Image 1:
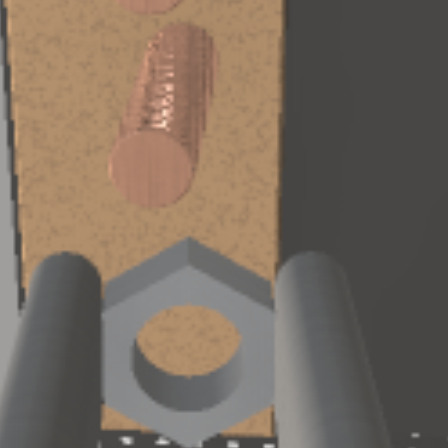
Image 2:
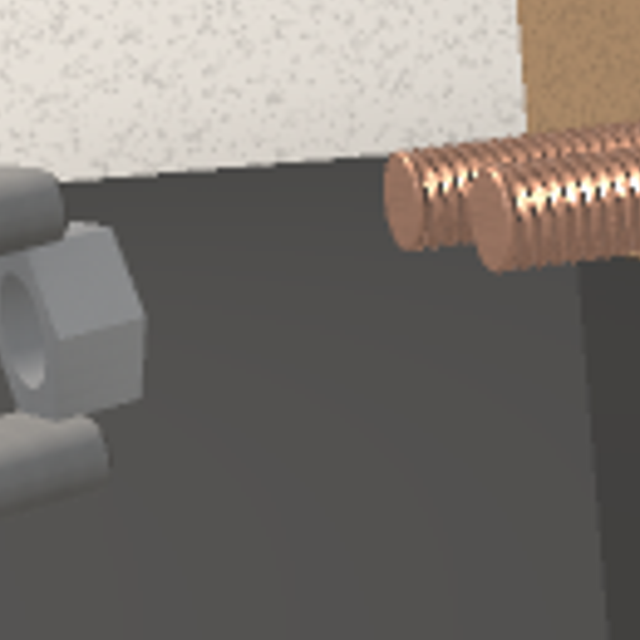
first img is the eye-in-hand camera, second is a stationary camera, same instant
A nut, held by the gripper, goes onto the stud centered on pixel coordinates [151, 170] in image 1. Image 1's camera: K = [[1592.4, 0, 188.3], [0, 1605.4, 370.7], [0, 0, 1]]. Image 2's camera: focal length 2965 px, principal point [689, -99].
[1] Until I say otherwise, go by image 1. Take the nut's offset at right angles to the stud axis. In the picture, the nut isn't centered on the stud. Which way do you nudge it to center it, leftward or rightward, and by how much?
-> Leftward, 7.5 mm
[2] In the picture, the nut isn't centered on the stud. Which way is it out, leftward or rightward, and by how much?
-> Rightward, 7.5 mm
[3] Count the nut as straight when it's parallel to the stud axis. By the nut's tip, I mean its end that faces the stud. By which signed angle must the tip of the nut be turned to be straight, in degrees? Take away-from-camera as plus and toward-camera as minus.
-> -8°
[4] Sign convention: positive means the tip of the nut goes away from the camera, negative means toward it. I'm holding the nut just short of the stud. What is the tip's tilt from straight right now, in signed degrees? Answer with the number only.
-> 8
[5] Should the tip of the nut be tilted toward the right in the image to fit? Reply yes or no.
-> yes
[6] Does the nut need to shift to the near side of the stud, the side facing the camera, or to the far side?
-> near
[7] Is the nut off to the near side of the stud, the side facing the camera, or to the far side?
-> far
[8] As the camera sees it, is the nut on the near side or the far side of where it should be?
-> the far side
